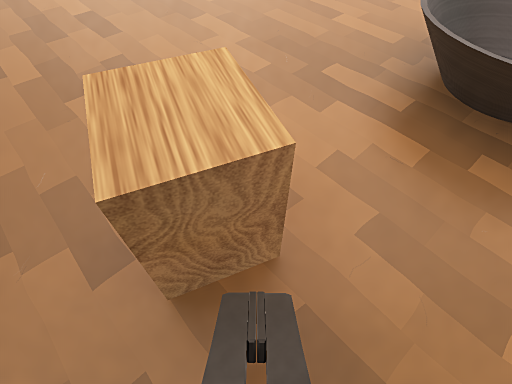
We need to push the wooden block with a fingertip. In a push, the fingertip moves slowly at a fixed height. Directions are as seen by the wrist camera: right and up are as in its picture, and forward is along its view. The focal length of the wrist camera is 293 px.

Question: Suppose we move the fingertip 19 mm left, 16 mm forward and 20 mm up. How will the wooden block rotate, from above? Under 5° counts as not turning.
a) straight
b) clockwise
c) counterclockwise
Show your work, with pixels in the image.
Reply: The push goes from (256, 300) to (195, 218).
In the image, it goes mostly up.
The center of mass is at (195, 179).
The push's line passes left of the center of mass.
Pushing up, left of the center of mass, turns it clockwise.
Answer: b
